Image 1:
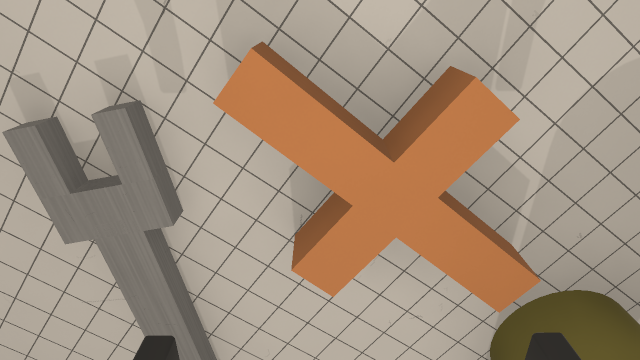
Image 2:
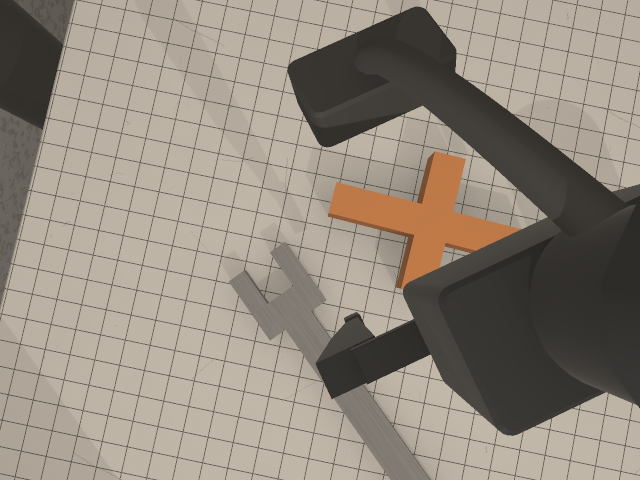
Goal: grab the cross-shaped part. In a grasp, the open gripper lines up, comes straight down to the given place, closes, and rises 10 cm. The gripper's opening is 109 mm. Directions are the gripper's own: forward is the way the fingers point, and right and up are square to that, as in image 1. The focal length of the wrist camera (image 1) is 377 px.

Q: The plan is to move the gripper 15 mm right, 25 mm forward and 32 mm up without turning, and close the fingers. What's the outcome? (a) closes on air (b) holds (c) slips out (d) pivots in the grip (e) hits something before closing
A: a

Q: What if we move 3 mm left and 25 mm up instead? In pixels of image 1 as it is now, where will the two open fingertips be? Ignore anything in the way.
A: (155, 288) and (537, 285)

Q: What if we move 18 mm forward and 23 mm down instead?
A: (204, 356) and (489, 354)
